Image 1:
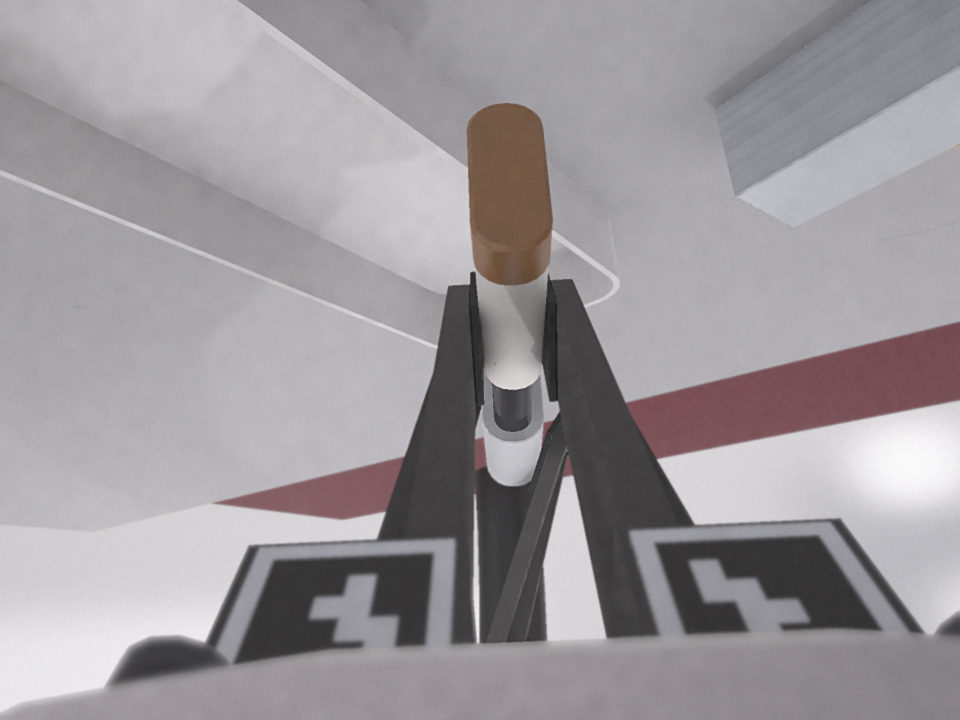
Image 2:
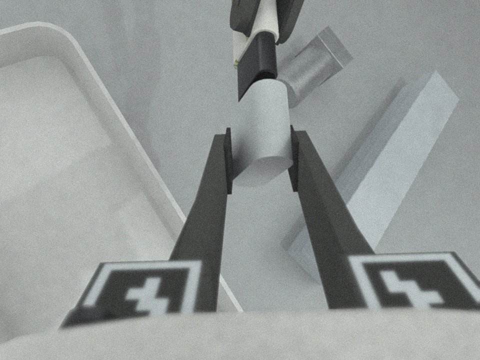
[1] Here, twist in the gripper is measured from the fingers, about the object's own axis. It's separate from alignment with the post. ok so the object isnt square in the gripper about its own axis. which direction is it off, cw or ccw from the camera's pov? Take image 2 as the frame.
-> cw
